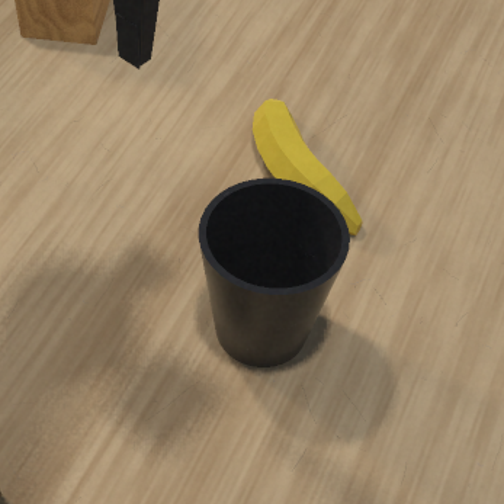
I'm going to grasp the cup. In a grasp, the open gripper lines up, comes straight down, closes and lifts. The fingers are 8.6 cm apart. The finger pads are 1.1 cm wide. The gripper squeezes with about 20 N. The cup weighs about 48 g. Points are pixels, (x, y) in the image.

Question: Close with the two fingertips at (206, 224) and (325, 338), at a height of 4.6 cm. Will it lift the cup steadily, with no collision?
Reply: Yes
